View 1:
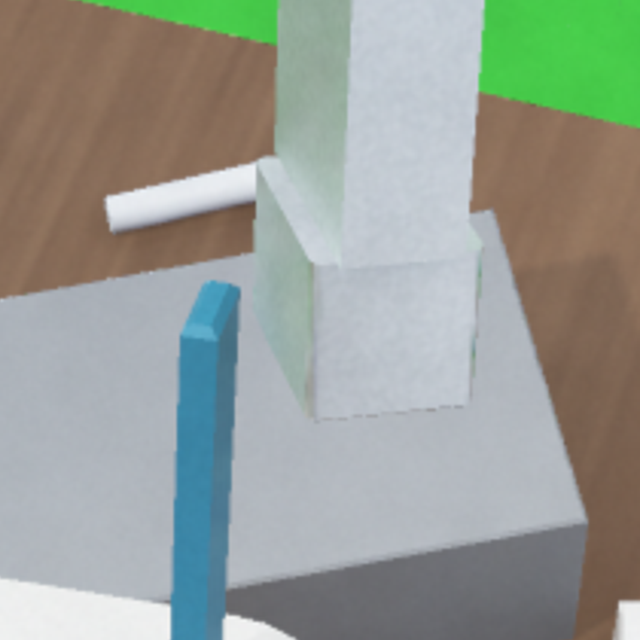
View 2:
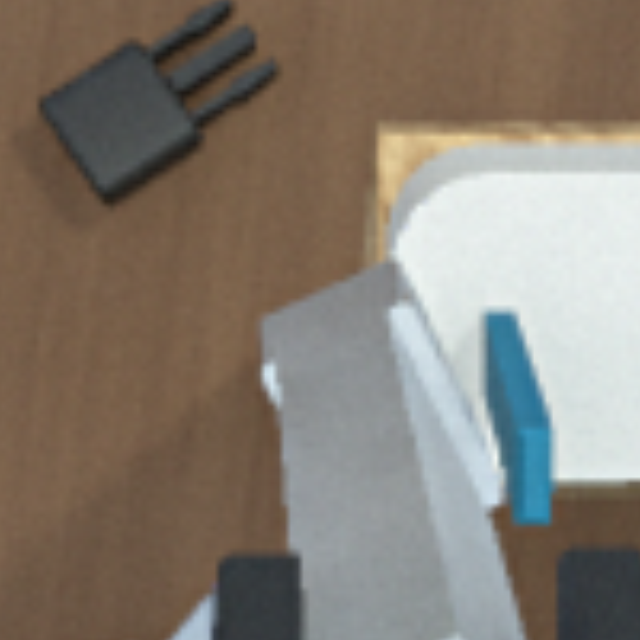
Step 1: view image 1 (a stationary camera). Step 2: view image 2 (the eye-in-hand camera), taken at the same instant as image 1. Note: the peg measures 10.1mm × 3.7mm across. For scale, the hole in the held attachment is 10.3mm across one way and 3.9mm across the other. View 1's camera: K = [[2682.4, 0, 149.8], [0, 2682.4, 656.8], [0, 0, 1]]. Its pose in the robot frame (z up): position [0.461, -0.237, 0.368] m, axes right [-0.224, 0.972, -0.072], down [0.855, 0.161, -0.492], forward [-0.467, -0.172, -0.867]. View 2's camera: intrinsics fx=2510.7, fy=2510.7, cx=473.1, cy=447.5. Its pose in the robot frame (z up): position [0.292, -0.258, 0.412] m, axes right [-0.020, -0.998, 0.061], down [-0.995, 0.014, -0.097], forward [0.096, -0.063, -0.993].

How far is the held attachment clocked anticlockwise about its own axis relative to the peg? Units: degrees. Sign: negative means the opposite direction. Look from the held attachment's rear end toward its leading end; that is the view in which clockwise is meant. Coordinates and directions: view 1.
+25

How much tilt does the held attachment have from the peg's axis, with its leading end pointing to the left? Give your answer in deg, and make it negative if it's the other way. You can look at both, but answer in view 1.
-2

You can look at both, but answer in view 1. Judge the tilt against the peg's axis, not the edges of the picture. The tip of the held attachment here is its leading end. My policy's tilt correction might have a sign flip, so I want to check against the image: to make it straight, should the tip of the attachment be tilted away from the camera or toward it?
The tip should be tilted away from the camera.

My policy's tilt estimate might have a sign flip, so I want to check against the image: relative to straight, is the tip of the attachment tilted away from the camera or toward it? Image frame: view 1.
The tip is tilted toward the camera.

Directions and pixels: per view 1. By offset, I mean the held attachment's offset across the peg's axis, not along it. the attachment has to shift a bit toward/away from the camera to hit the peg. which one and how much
away, 13.4 mm

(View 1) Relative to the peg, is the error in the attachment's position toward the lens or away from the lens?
Toward the lens

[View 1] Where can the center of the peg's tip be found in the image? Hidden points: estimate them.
(210, 303)

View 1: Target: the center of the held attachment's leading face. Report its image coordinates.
(359, 356)

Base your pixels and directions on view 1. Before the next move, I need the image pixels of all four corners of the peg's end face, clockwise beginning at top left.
(210, 280), (229, 283), (210, 326), (191, 323)

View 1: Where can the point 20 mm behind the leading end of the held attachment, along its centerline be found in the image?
(369, 149)

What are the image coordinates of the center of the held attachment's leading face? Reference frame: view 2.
(374, 383)

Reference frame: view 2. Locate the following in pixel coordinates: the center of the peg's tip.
(534, 479)

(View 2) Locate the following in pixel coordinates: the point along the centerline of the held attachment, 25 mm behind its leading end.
(391, 474)

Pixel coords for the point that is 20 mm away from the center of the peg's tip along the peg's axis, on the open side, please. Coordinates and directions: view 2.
(553, 547)

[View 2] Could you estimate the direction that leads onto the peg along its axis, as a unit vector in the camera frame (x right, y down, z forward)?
[-0.06, -0.30, 0.95]

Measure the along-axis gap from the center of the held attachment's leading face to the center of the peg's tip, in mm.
3.2 mm

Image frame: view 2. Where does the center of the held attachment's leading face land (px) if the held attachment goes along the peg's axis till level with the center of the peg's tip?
(373, 374)

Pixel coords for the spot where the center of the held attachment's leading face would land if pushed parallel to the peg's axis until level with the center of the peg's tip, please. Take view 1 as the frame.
(356, 387)
